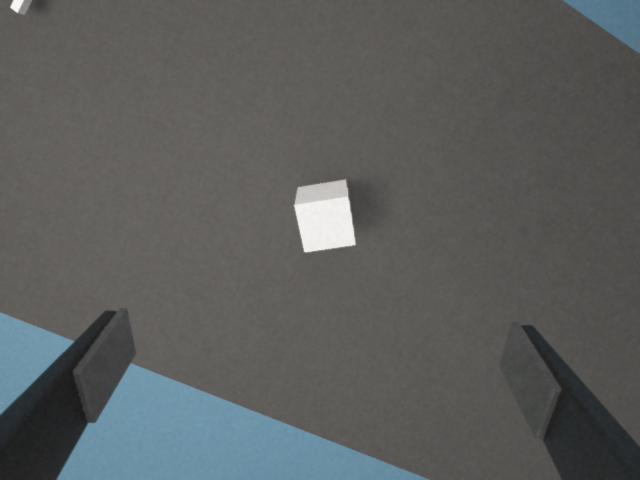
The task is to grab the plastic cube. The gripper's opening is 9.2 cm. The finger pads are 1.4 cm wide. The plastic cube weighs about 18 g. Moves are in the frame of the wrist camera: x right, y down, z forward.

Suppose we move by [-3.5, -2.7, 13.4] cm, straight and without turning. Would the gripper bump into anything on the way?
Yes

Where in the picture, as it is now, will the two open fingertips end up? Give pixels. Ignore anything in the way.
[173, 232] and [338, 238]

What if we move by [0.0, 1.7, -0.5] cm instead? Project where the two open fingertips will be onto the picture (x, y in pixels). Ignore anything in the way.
[122, 408] and [513, 422]

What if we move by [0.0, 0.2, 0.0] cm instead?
[132, 340] and [504, 353]
